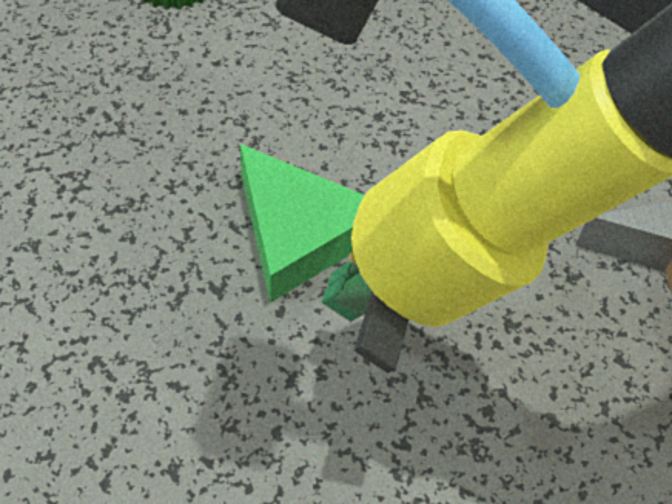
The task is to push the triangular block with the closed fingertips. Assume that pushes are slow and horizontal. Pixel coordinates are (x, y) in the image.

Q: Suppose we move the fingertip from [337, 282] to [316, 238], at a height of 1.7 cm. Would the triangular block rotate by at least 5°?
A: No.
